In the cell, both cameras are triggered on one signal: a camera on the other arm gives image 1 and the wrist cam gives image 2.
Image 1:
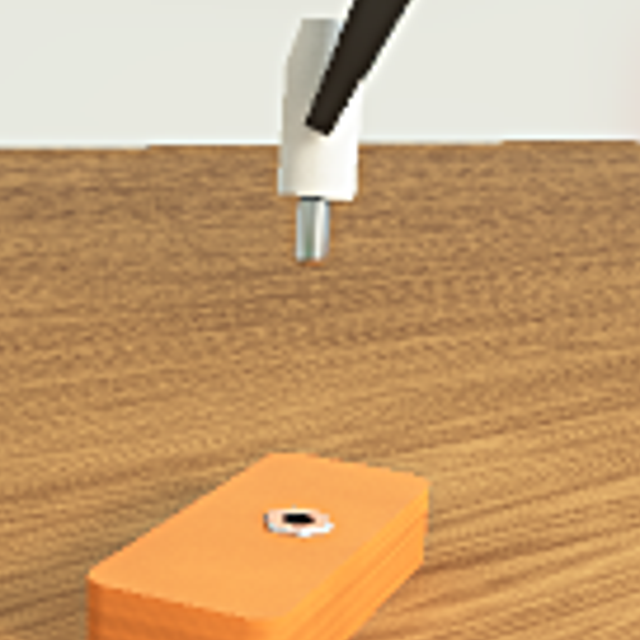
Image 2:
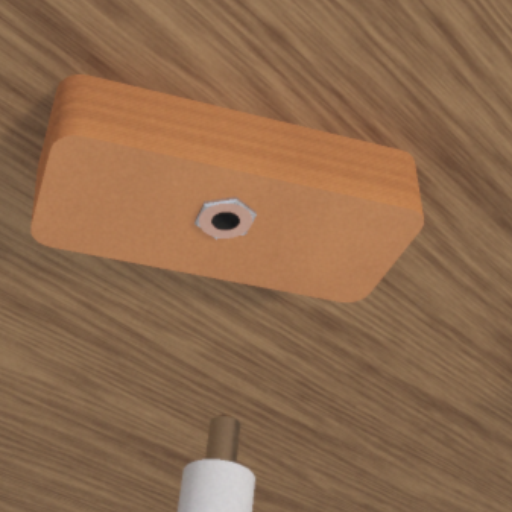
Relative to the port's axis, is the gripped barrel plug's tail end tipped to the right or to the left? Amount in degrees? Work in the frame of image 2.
left, 7.2°
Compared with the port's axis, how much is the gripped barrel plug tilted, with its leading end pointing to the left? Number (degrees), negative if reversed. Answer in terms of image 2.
-7.2
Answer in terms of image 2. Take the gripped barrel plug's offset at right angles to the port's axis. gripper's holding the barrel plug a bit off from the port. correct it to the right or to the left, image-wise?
to the right
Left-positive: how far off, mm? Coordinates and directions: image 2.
0.7 mm
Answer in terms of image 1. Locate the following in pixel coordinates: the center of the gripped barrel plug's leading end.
(310, 263)
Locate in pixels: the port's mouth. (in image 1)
(298, 519)
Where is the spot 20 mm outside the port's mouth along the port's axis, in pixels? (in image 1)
(305, 409)
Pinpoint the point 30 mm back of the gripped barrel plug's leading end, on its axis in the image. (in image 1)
(324, 75)
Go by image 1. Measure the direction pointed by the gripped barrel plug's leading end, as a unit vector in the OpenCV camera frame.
[-0.09, 0.97, 0.21]
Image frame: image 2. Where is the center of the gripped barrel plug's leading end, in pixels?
(225, 419)
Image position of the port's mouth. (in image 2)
(225, 221)
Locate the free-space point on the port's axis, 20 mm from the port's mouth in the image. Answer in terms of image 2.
(227, 302)
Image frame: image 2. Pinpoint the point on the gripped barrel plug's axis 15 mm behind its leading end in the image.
(216, 497)
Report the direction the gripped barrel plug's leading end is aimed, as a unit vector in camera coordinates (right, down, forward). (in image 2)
[0.12, -0.86, 0.50]
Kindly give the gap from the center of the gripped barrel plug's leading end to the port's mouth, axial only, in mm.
44.8 mm
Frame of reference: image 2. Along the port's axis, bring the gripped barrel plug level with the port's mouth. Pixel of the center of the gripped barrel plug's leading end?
(222, 223)
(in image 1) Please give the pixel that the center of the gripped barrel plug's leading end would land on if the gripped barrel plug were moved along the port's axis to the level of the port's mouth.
(294, 517)
